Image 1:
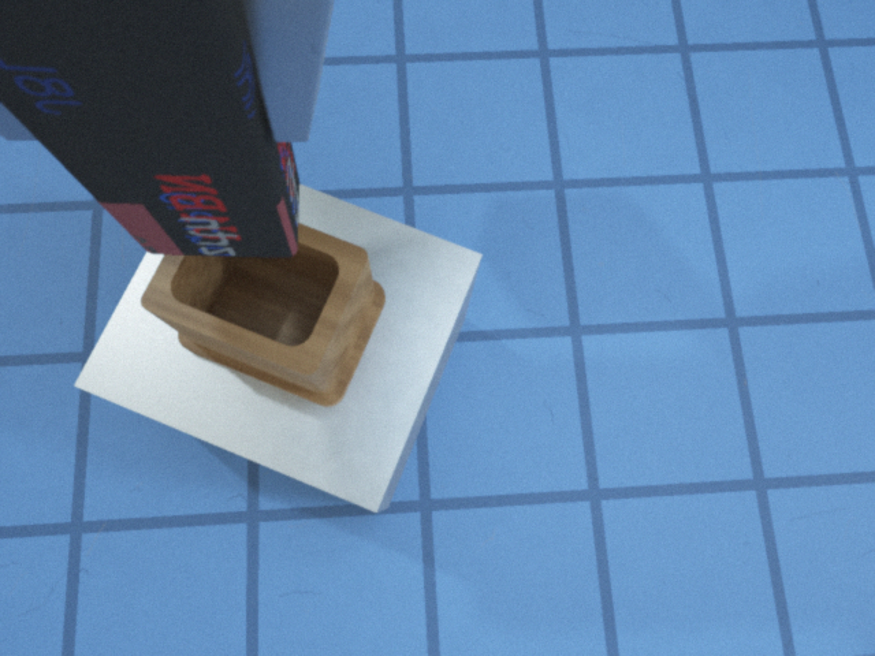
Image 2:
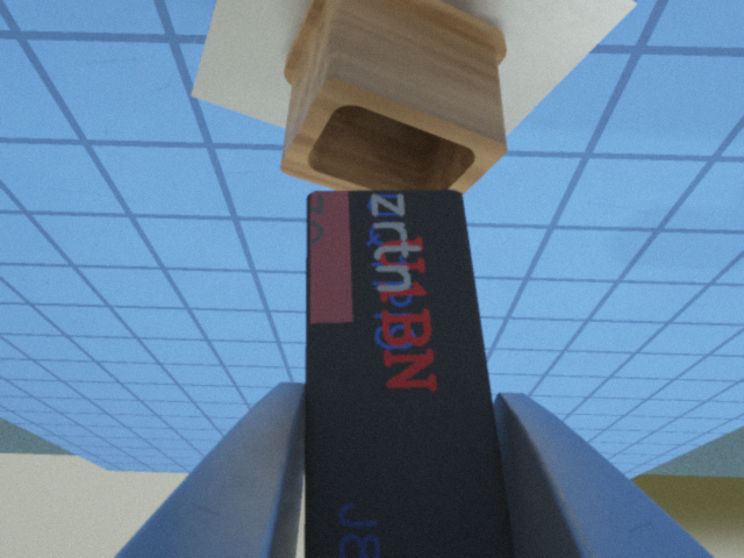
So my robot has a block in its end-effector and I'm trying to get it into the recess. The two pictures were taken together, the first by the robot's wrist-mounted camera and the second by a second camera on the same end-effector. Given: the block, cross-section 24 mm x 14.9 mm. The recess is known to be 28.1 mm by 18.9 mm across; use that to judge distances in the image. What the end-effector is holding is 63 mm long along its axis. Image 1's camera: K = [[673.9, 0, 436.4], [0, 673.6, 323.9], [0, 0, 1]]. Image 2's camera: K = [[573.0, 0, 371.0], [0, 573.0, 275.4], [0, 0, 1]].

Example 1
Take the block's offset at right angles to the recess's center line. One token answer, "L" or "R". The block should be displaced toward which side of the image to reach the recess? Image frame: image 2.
R
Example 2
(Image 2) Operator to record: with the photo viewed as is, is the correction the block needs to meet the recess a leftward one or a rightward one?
Rightward
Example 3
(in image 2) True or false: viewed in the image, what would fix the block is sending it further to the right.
True
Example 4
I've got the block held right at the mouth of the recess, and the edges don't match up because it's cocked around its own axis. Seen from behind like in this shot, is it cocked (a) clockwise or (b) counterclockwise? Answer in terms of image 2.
b
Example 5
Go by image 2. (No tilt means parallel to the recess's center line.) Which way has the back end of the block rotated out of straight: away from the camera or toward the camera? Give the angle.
Away from the camera, 2°
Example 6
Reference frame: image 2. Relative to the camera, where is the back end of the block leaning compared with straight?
Away from the camera
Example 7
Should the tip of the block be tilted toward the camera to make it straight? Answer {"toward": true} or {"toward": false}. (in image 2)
{"toward": false}
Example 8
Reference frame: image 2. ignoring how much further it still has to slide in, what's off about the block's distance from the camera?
it's too close
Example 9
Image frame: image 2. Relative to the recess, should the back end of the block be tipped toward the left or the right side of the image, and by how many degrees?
Toward the left side, 4 degrees
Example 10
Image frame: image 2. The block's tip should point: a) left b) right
b
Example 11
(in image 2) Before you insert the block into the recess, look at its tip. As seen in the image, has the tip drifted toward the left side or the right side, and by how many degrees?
The left side, 4 degrees
